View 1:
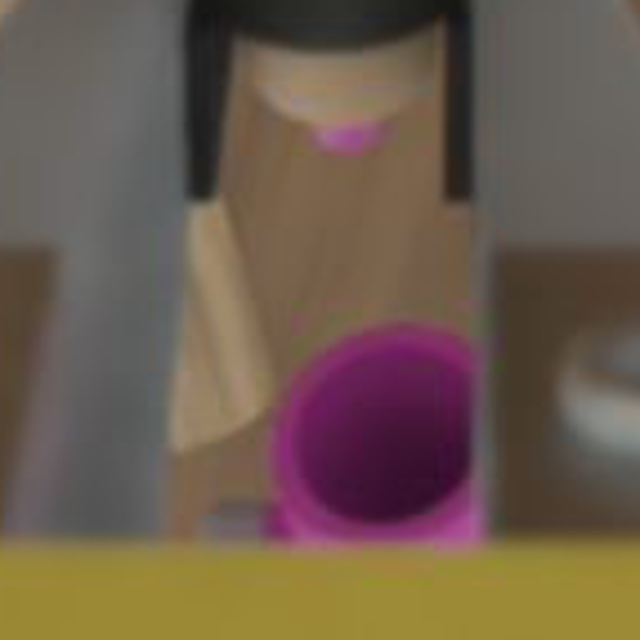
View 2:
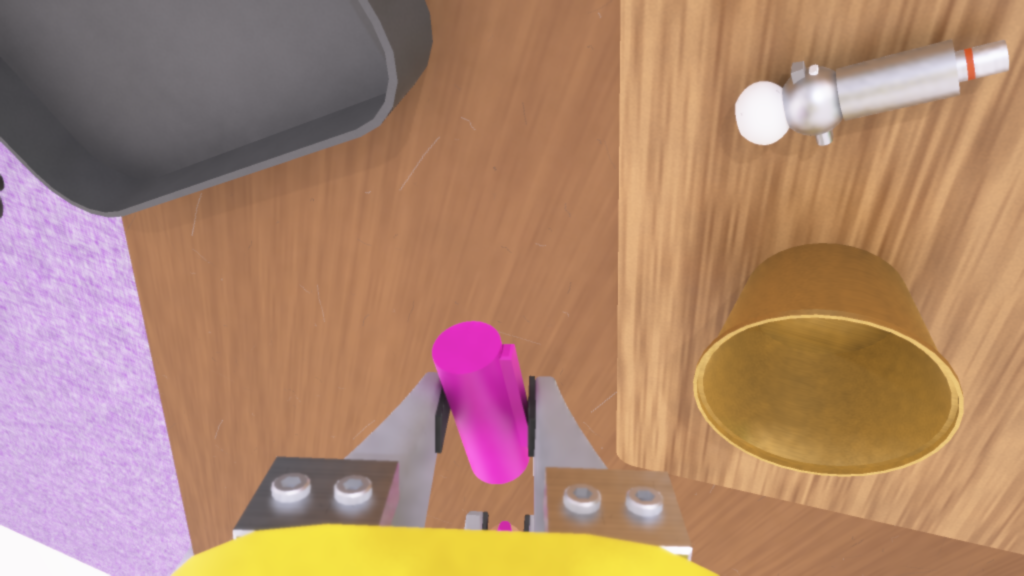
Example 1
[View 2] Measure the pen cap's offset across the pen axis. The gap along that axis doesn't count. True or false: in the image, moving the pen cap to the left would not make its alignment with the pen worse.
False
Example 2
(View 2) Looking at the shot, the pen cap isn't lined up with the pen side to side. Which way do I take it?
Right
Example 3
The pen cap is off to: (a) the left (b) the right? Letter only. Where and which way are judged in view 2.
a
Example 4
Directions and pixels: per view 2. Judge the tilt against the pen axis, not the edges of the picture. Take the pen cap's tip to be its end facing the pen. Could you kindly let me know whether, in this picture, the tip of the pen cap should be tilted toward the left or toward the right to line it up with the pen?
The tip should be tilted toward the left.
